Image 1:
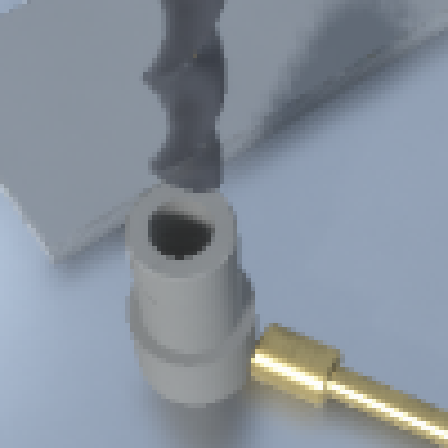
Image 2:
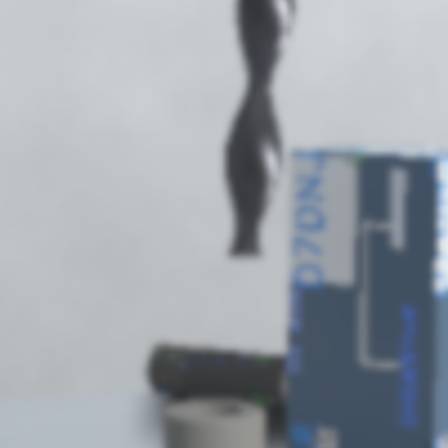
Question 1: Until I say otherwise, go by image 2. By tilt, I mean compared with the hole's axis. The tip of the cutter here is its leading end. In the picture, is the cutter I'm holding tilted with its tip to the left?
Yes

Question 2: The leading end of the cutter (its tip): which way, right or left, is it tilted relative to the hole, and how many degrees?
Left, 4.6°

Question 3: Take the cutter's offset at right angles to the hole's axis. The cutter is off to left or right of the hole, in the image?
Right

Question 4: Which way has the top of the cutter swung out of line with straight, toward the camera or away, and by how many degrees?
Away from the camera, 2.3°

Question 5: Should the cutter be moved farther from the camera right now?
No

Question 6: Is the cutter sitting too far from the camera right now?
Yes

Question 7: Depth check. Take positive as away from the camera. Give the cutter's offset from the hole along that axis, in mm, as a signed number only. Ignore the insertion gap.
+1
